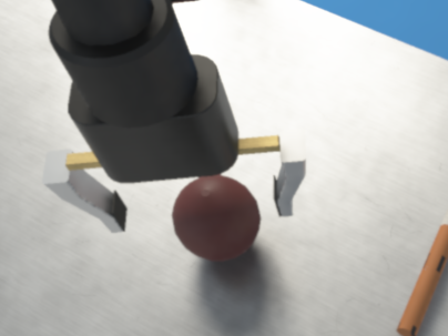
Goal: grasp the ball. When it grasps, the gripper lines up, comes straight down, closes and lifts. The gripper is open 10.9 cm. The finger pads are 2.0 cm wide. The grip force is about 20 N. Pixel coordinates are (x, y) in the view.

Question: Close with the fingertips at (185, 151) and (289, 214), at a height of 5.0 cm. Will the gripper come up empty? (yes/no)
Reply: yes
